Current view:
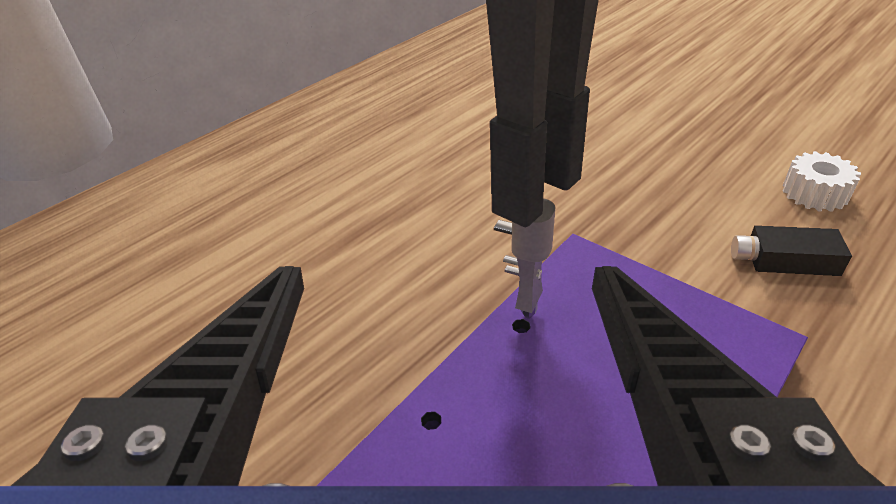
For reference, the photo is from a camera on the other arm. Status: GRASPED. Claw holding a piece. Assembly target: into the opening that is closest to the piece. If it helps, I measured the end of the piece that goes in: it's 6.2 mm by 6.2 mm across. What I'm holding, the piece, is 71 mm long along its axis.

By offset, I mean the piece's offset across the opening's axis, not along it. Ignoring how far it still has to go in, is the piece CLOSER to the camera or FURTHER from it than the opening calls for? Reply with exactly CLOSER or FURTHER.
FURTHER
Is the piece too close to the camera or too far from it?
Too far
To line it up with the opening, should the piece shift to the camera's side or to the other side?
the camera's side
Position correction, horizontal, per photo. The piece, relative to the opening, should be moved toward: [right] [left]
Left
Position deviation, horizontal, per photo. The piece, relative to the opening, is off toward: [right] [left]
Right
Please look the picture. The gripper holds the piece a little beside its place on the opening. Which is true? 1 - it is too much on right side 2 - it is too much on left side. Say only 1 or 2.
1
